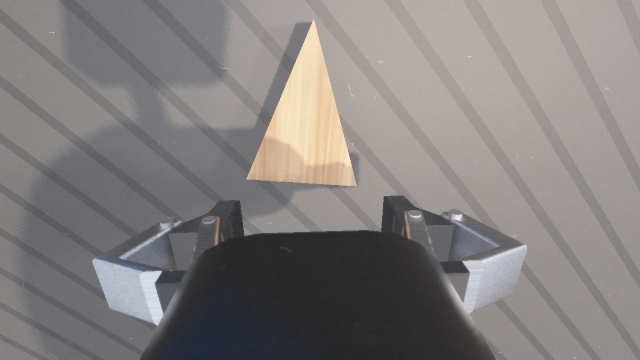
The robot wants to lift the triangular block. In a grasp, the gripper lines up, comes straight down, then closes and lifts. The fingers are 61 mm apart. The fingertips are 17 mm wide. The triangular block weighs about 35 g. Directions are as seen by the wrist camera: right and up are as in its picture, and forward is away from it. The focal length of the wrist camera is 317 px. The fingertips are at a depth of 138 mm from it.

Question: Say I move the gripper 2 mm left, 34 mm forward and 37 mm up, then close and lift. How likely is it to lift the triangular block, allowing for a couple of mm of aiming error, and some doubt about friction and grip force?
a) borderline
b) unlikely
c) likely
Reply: a

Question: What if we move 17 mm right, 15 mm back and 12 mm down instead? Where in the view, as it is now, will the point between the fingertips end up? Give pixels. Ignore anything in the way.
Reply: (356, 251)

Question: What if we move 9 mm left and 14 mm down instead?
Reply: (292, 248)

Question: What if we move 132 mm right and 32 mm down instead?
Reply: (614, 288)
